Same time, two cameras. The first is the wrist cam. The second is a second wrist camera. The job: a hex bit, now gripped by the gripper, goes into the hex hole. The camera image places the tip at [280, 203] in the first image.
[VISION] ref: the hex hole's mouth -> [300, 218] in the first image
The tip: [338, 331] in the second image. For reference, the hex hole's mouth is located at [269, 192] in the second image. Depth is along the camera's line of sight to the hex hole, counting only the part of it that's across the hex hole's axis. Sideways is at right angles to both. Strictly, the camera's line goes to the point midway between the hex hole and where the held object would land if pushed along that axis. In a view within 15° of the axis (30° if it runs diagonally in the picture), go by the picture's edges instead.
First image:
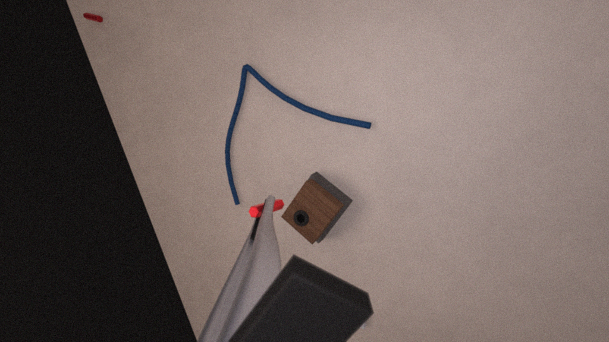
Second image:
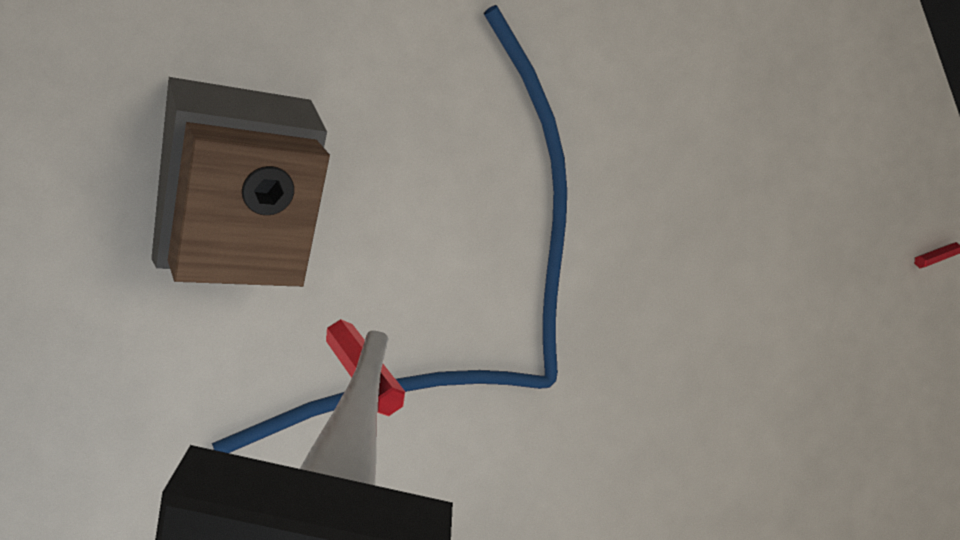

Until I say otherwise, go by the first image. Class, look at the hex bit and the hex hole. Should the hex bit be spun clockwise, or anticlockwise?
anticlockwise
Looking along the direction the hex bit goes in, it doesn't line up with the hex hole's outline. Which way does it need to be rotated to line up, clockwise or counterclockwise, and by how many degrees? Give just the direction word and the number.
counterclockwise 23
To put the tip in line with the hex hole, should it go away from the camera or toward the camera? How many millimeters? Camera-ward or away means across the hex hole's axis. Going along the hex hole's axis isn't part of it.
Away, 13.3 mm
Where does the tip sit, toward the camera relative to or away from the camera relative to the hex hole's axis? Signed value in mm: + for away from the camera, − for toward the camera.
-13.3
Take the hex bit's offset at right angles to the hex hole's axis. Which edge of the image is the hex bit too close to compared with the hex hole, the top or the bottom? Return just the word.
top
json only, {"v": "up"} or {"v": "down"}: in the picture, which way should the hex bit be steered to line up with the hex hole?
{"v": "down"}
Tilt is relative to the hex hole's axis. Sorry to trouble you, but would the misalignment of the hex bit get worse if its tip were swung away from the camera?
No
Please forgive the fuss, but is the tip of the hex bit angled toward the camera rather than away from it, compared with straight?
Yes
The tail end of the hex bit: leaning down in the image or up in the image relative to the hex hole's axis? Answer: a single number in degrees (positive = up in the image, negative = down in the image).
+4
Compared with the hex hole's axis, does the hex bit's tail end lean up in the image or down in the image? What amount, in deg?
Up, 4°
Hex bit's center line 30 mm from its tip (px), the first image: [254, 211]
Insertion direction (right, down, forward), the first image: [0.38, -0.09, 0.92]
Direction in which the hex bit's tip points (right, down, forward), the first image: [0.44, -0.05, 0.90]
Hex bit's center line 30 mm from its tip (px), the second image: [388, 399]
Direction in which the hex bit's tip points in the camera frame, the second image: [-0.50, -0.43, 0.75]
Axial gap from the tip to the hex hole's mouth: 42.9 mm
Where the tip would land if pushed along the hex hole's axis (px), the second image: [294, 257]
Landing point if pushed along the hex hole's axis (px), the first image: [303, 193]
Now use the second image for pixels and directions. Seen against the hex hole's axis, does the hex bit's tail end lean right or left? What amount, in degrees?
Right, 3°
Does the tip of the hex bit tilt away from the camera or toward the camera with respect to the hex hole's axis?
Toward
